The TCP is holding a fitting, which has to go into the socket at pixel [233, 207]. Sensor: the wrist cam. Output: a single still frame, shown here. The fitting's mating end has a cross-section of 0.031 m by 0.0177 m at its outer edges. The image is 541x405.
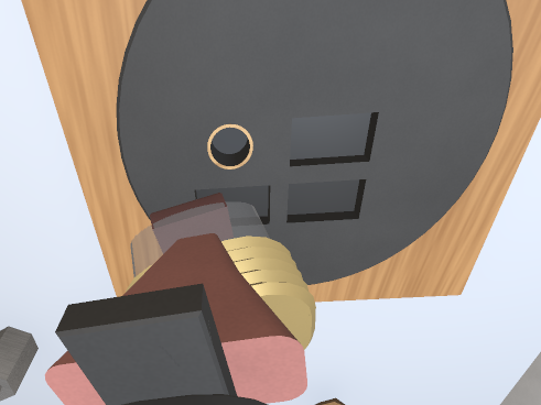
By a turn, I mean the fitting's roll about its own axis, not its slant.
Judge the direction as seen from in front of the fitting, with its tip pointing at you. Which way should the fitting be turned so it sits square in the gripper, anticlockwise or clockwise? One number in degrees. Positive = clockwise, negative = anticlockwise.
-1
